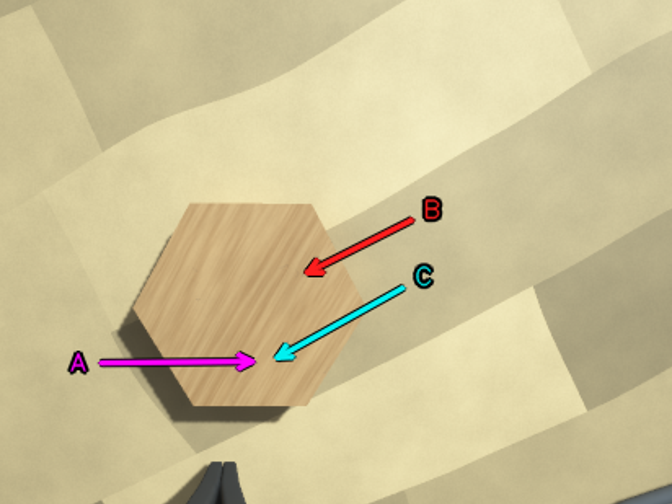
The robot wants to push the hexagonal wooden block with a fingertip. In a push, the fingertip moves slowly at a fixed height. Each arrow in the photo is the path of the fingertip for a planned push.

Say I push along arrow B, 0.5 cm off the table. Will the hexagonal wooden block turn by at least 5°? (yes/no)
no
